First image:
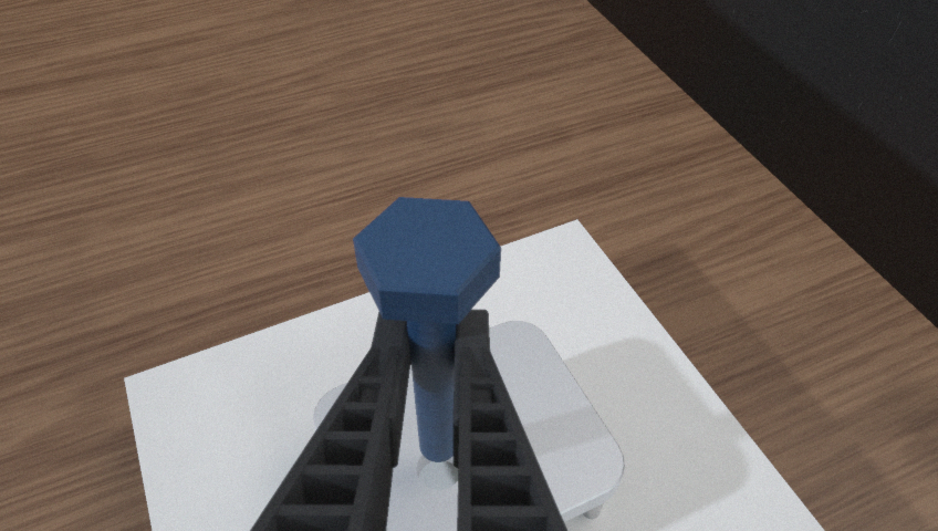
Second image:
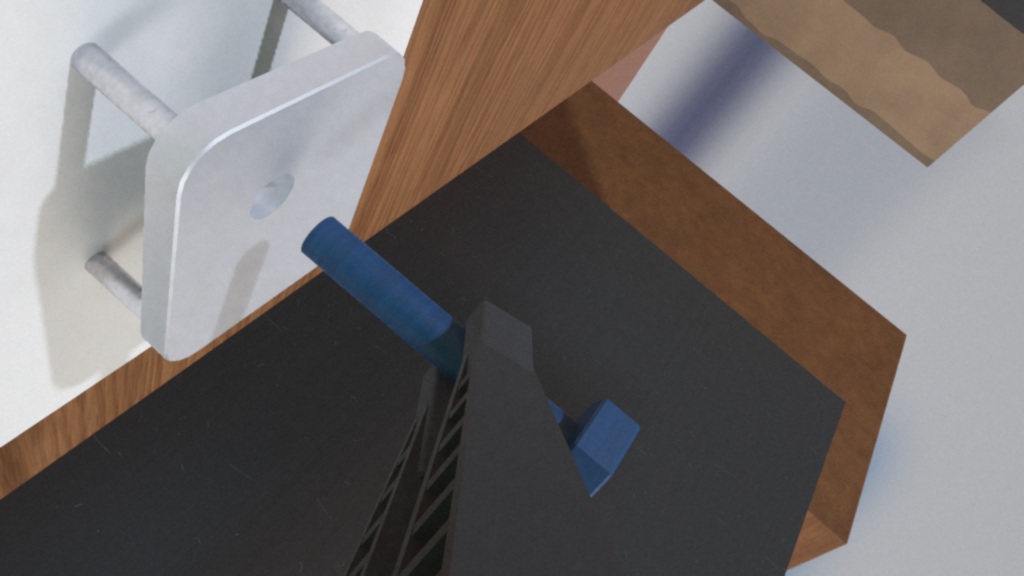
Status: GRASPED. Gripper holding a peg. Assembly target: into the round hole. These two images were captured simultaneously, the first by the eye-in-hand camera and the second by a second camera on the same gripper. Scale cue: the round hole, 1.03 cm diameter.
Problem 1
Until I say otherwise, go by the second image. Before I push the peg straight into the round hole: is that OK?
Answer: Yes. It's lined up and straight, so guide it straight in.
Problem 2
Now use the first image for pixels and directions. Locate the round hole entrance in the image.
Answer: (439, 468)
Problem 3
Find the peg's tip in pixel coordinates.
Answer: (438, 444)
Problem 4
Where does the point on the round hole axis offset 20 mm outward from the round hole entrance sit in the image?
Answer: (436, 426)
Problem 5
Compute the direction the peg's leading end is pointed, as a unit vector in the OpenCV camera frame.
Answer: [0.00, 0.66, 0.75]
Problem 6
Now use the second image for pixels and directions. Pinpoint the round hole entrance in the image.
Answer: (272, 196)
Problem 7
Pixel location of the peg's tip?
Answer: (318, 234)
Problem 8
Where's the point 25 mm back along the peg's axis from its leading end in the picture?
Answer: (425, 326)
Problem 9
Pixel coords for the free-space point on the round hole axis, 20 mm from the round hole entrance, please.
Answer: (356, 270)
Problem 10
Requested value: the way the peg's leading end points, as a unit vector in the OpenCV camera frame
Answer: [-0.76, -0.64, 0.08]
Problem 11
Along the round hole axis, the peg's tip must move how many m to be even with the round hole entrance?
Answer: 0.0105 m
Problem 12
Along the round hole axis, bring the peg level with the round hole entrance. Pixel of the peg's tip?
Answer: (274, 196)
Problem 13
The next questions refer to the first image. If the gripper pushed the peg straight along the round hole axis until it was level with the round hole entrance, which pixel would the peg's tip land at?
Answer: (439, 465)
